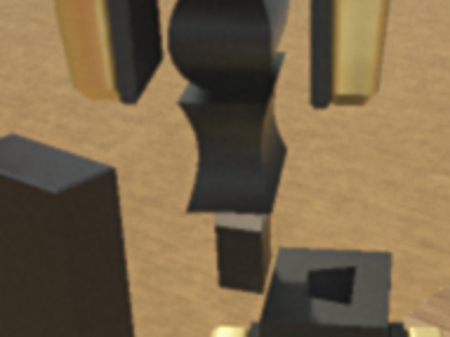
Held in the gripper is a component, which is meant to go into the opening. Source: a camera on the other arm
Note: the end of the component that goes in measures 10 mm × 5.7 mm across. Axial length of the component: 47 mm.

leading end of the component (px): (245, 277)
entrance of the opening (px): (329, 284)
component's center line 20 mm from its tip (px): (237, 117)
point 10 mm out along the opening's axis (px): (330, 209)
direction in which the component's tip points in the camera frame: [0.00, 0.84, 0.54]
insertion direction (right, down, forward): [-0.01, 0.82, 0.58]

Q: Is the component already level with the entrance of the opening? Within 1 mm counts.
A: yes
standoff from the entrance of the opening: 0.3 mm
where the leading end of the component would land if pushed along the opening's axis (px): (245, 279)
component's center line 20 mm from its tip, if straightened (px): (237, 119)

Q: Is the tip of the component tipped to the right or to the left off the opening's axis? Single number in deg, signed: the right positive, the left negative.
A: 0

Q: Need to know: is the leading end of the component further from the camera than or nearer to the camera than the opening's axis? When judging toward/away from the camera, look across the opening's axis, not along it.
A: further
